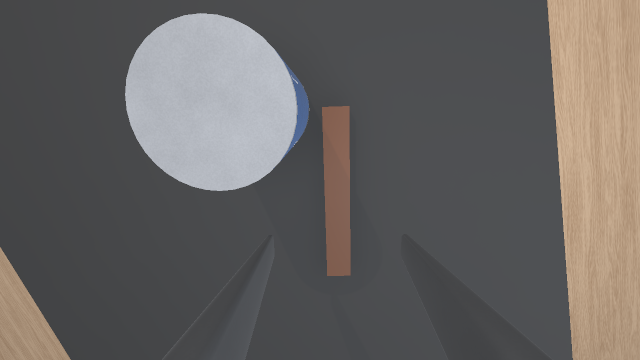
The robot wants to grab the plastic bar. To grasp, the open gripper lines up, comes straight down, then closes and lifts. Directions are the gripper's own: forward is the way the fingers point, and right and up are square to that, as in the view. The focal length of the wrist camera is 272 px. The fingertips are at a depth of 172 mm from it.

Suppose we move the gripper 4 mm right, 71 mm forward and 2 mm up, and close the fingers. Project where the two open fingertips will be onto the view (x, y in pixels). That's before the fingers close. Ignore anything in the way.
(292, 204) and (383, 203)

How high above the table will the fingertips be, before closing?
4 mm

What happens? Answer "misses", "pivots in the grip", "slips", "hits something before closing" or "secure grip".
secure grip

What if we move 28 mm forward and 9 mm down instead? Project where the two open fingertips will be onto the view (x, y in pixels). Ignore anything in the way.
(281, 238) and (389, 237)

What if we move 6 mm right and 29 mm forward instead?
(288, 226) and (397, 226)
